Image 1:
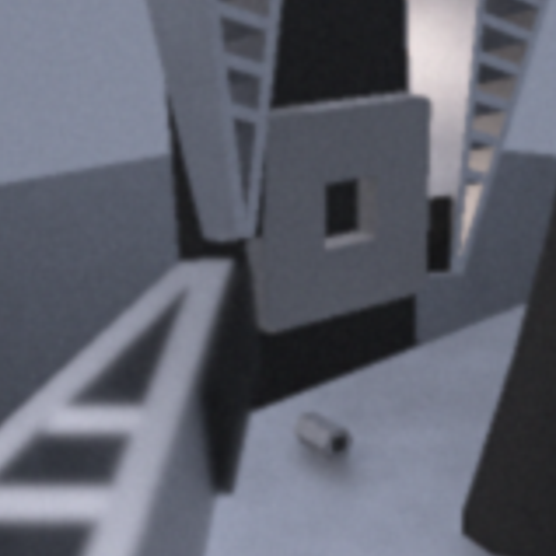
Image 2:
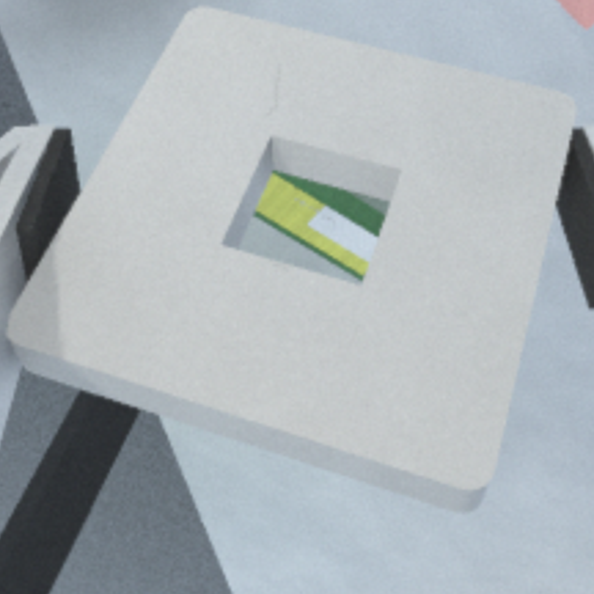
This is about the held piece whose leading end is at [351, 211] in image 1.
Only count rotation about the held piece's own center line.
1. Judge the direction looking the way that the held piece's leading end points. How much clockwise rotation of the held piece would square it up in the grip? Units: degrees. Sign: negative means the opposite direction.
-18
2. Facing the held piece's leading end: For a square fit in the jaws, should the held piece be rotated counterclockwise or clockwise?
Clockwise
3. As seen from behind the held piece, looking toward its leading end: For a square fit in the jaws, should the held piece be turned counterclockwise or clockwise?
Counterclockwise
